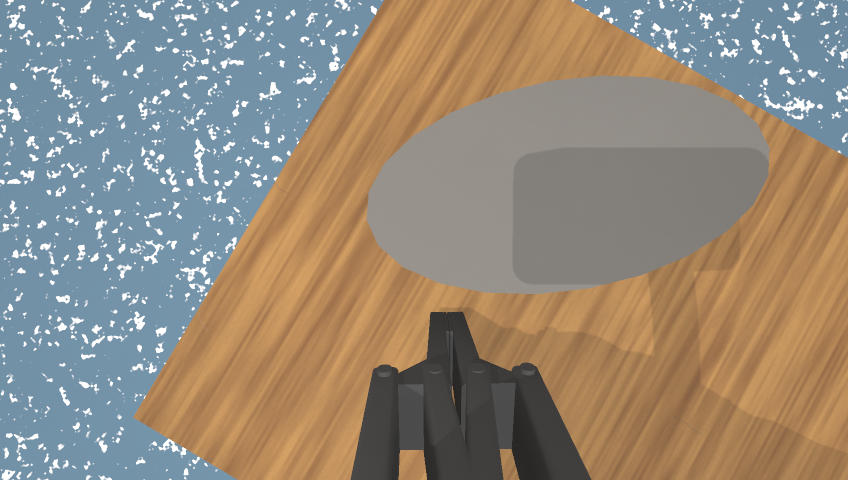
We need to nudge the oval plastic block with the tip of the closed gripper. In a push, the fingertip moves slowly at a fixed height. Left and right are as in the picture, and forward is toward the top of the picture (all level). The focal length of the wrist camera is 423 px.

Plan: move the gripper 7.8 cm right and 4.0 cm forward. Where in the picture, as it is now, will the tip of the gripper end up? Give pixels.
(634, 241)

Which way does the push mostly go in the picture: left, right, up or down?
right

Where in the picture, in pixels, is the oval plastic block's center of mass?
(549, 193)

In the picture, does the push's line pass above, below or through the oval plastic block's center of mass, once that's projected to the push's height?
Below it

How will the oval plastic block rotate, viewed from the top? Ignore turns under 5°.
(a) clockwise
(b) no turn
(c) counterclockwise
c
